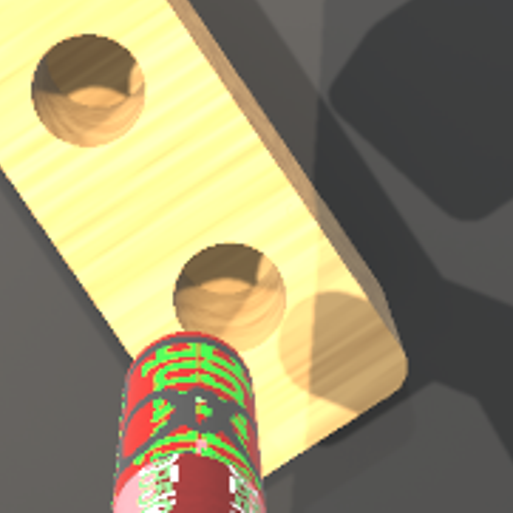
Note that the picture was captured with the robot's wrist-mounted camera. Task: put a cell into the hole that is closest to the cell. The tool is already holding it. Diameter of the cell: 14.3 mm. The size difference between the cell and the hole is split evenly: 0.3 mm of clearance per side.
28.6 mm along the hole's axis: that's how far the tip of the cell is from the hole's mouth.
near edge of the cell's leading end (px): (186, 329)
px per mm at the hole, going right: 7.6
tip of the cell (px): (188, 392)
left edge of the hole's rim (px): (173, 300)

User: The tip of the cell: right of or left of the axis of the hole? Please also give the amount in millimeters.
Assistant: left, 5 mm
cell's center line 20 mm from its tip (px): (188, 495)
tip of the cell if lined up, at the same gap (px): (237, 406)
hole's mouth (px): (229, 298)
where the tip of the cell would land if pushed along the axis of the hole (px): (188, 286)

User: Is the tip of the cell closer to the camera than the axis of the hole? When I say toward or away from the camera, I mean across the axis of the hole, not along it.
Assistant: yes

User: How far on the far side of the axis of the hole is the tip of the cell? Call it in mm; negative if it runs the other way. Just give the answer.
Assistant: -2
